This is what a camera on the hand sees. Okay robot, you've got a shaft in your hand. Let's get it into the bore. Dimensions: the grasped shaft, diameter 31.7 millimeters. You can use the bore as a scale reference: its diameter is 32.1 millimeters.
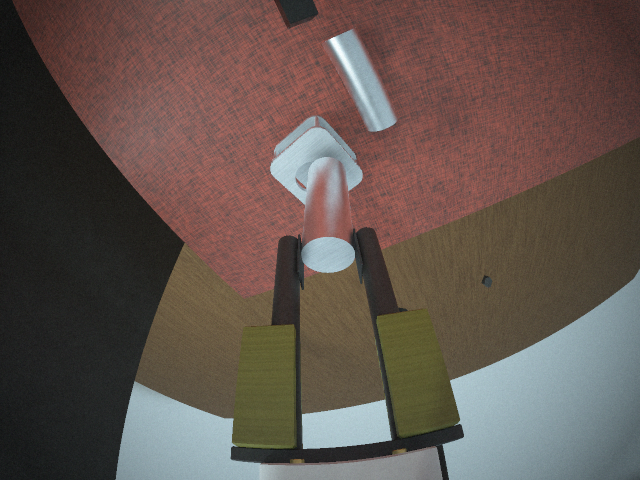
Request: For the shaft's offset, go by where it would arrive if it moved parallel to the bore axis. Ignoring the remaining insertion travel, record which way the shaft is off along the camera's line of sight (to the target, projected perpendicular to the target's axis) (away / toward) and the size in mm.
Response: Toward, 9 mm

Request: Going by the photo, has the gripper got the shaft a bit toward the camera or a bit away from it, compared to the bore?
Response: A bit toward the camera, 9 mm.

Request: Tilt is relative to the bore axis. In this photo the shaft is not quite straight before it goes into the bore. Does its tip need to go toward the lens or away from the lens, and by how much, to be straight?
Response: Away from the lens, 4.2°

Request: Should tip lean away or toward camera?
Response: away

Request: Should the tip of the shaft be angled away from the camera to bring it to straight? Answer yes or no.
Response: yes

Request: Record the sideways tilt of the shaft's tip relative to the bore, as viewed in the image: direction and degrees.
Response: Right, 3.9°

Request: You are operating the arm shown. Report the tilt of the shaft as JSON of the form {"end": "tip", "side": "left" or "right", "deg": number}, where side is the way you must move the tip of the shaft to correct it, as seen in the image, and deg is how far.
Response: {"end": "tip", "side": "left", "deg": 3.9}

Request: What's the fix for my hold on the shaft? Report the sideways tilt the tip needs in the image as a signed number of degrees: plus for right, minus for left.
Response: -3.9°

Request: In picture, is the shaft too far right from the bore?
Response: Yes

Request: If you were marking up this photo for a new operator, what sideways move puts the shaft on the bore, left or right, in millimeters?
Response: Left, 13 mm
